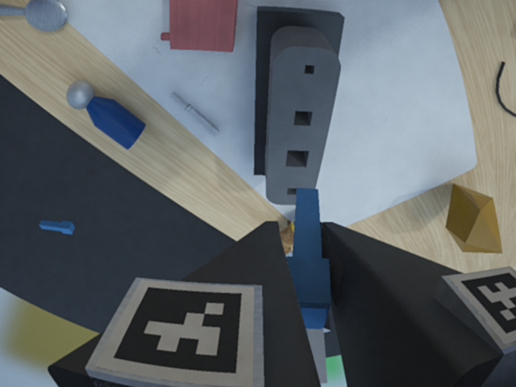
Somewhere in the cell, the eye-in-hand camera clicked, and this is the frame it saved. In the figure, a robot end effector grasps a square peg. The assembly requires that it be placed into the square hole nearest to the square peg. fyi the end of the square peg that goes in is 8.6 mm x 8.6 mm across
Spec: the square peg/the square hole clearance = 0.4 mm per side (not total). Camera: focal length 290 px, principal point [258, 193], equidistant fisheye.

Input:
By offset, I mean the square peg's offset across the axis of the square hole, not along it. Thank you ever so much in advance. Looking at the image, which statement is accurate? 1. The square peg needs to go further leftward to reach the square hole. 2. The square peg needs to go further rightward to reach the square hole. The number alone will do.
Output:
2

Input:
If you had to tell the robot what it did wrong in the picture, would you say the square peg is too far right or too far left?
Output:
I'd say it's too far left.

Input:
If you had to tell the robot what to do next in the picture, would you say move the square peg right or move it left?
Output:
I'd say move it right.

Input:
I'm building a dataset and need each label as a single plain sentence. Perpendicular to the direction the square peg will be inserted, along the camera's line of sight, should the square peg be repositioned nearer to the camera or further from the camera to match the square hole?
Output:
It should be repositioned further from the camera.

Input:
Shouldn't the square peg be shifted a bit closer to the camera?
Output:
No

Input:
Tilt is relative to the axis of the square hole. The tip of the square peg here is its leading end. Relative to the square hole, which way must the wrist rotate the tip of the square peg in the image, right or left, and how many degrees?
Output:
Left, 3.8 degrees

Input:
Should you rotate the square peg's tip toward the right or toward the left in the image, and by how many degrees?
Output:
Toward the left, 3.8°

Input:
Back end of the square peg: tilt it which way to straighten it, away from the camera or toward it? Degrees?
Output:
Away from the camera, 15.9°

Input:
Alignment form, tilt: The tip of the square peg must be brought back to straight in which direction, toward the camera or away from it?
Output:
The tip must be brought back 15.9° toward the camera.

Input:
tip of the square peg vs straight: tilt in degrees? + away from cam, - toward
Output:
+15.9°
